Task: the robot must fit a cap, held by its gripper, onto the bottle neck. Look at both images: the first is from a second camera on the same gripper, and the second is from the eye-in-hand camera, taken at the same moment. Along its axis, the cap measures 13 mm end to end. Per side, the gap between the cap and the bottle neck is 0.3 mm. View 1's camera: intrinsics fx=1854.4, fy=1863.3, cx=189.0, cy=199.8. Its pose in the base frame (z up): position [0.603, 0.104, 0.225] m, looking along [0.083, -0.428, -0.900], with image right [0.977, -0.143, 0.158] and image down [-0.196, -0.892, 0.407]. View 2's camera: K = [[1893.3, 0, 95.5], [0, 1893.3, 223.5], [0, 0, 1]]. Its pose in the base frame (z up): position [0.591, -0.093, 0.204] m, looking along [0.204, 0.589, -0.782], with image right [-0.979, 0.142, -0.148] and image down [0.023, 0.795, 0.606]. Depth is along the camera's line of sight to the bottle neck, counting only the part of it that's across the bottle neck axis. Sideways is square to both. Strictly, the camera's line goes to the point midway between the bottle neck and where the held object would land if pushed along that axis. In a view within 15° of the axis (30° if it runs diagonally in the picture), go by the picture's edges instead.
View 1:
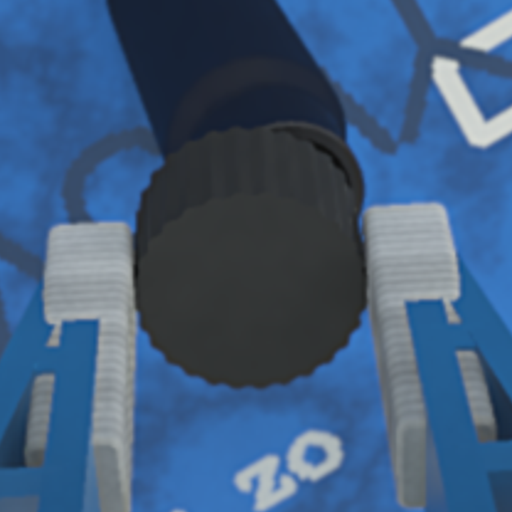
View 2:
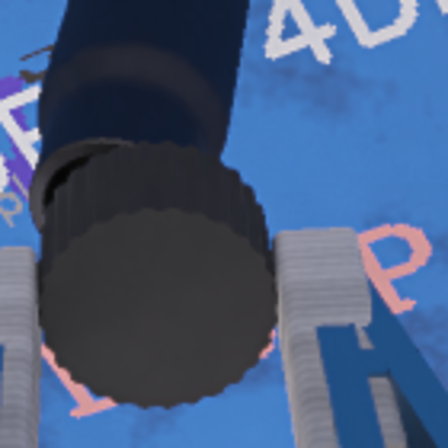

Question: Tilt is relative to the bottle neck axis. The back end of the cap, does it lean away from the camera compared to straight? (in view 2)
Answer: No

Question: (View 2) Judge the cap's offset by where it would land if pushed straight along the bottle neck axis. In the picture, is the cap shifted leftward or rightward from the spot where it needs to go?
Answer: It's shifted rightward.

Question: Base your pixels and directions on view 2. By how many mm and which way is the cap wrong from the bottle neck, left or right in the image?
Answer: 4.9 mm right

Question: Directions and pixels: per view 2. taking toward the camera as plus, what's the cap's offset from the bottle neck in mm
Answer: +1.0 mm

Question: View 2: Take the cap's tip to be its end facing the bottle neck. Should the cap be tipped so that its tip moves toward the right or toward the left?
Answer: Its tip should move toward the right.
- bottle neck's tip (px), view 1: [285, 200]
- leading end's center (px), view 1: [246, 224]
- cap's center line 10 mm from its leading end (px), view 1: [249, 279]
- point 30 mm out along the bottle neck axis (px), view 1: [353, 336]
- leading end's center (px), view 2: [154, 241]
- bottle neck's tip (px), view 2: [110, 210]
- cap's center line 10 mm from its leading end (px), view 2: [157, 296]
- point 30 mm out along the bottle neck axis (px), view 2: [63, 411]
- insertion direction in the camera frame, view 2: [0.15, -0.61, 0.78]
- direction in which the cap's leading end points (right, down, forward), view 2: [0.00, -0.52, 0.86]
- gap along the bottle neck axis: 4.7 mm
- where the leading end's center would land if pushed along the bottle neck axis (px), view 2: [159, 212]
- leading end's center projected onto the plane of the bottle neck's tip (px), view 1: [238, 205]

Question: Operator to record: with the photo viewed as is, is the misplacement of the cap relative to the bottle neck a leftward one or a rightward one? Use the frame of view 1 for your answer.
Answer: Leftward
